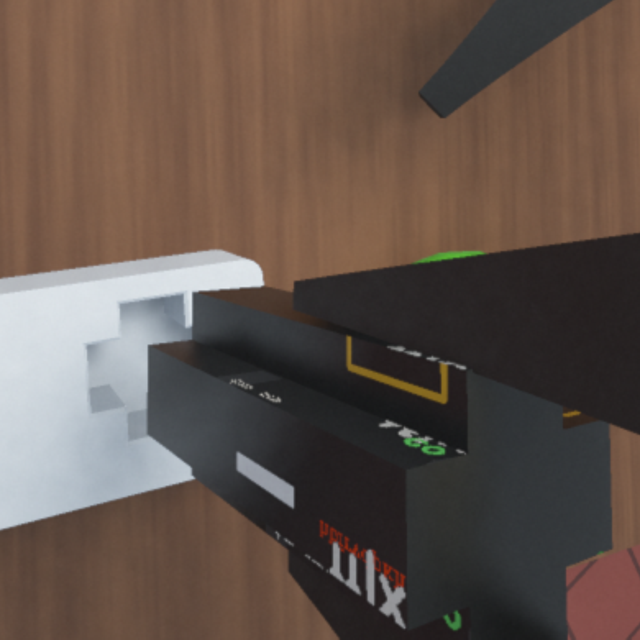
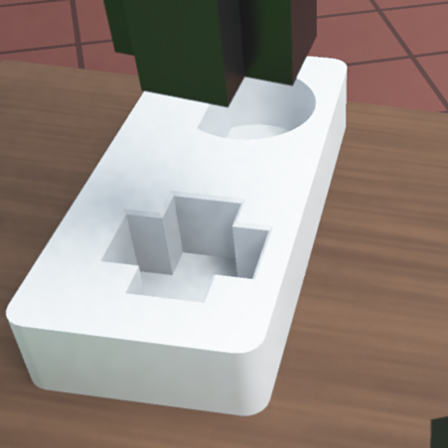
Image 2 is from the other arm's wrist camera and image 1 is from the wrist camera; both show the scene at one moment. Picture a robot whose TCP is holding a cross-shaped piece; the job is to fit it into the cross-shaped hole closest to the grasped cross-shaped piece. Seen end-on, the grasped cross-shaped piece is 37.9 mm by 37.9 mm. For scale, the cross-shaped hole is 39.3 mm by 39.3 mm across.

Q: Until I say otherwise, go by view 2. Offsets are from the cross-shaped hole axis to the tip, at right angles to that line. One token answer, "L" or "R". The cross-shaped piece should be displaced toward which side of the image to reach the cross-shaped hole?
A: L
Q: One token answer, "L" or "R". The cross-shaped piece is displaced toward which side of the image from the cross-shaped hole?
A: R
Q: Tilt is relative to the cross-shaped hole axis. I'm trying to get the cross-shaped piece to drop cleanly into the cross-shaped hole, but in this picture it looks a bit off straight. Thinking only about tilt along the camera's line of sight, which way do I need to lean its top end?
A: Away from the camera
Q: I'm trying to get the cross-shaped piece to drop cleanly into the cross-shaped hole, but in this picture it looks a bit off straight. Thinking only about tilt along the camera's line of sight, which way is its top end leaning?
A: Toward the camera
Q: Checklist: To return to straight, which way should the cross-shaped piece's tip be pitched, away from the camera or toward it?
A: The tip should be pitched 7° toward the camera.
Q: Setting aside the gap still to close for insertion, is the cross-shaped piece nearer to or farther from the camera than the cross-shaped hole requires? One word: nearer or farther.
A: nearer
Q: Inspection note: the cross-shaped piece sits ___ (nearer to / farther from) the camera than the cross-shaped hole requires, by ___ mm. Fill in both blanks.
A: Nearer to, 4.4 mm
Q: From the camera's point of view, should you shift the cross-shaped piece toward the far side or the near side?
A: The far side
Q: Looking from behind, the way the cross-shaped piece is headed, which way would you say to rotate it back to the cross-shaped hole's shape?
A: Counterclockwise.
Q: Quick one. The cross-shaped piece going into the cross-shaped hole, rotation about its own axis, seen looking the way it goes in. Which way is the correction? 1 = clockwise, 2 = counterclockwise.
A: 2
